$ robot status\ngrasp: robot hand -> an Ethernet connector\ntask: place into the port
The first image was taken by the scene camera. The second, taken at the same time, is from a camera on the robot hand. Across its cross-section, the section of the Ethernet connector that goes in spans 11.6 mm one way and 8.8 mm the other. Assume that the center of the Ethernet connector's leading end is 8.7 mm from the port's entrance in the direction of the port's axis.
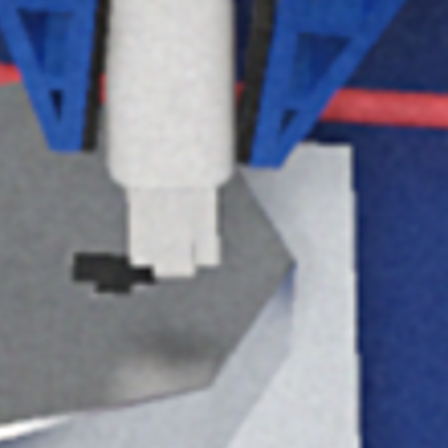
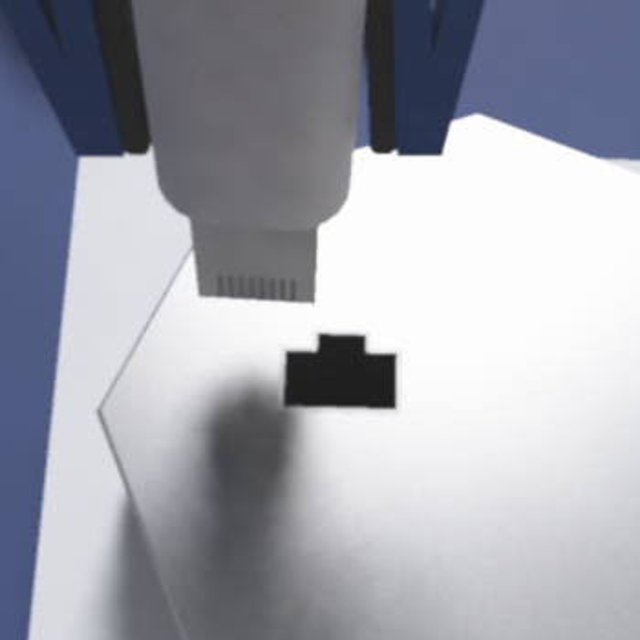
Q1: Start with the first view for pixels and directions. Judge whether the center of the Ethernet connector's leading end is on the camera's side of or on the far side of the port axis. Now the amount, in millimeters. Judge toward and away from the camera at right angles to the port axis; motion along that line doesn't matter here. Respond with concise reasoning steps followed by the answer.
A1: The first view: tip at [175, 250], port at [114, 268]
The second view: tip at [258, 274], port at [340, 379]
Let g be the gap along the axis, d the offset away from the first view's camera, and s the offset to the right in the first view
s ≈ 8.2 mm
In the first view it looks 2.8 mm out along the axis: 0.78 g + 0.62 d - 0.01 s = 2.8
In the second view it looks 10.2 mm out along the axis: 0.53 g - 0.85 d + 0.03 s = 10.2
Solving: g = 8.7 mm, d = -6.3 mm
Answer: Camera's side, 6.3 mm

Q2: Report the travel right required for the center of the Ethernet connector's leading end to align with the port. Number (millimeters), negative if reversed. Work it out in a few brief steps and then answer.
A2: Tip at [175, 250], port at [114, 268]
Gap along the axis ≈ 8.7 mm
Pushed straight in, it lands at [172, 300]
Its miss has a component of 59.2 px right
Scale that way ≈ 7.26 px/mm
Offset = 59.2 / 7.26 = 8.2 mm
Answer: -8.2

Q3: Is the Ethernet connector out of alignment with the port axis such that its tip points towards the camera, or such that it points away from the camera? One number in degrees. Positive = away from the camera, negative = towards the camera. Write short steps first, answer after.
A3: If it were straight, the Ethernet connector would be seen about 52° from end-on
It's seen about 52° from end-on
Its rear end leans 52 - 52 = 0°
Answer: 0

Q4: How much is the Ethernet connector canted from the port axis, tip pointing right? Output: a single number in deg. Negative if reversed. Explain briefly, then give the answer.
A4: Tip at [175, 250]
30 mm back along its center line: [169, 70]
If it were straight, that would be at [182, 70]
The difference has a component of 12.9 px left
At about 7.6 px/mm, that's 12.9 / 7.6 = 1.7 mm
Its rear end leans asin(1.7 / 30) = 3° that way, so its tip points right
Answer: +3
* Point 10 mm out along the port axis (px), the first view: [116, 211]
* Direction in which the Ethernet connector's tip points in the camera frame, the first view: [0.04, 0.84, 0.55]
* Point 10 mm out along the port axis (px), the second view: [339, 323]
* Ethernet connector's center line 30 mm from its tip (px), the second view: [251, 28]
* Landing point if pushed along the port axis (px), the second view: [264, 326]

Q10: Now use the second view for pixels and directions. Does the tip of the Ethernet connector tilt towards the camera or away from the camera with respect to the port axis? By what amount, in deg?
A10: 0°
